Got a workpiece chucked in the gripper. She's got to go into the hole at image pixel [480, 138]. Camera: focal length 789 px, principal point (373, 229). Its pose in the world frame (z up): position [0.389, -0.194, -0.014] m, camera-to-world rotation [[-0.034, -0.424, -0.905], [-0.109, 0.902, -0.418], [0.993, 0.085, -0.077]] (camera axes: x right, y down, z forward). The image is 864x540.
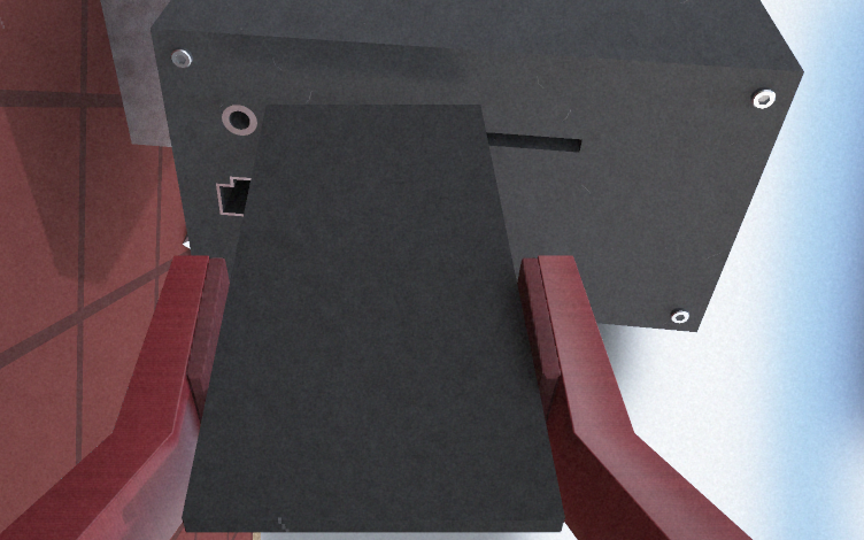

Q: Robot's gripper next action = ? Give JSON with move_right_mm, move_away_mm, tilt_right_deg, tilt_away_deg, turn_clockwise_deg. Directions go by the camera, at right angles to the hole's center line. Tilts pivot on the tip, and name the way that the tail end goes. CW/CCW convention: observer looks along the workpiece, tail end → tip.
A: {"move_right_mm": 20.9, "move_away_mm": 9.4, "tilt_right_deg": -6, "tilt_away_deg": 1, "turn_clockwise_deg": 1}

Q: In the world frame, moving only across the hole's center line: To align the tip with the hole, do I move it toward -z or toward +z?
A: +z

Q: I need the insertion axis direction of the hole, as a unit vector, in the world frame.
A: [-0.42, -0.91, 0.00]

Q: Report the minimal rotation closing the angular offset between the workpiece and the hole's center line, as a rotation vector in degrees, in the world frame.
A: [-6, 3, 1]

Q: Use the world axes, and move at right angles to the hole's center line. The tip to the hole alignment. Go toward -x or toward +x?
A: -x

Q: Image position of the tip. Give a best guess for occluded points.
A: (373, 110)

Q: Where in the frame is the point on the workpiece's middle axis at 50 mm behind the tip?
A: (373, 302)

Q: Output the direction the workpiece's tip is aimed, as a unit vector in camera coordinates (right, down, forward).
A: [0.00, -0.64, 0.77]

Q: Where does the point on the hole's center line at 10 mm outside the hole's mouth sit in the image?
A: (479, 167)

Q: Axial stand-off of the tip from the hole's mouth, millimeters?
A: 8.9 mm

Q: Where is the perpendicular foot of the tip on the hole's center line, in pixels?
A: (479, 164)

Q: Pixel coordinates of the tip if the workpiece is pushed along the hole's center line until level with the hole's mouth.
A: (378, 86)
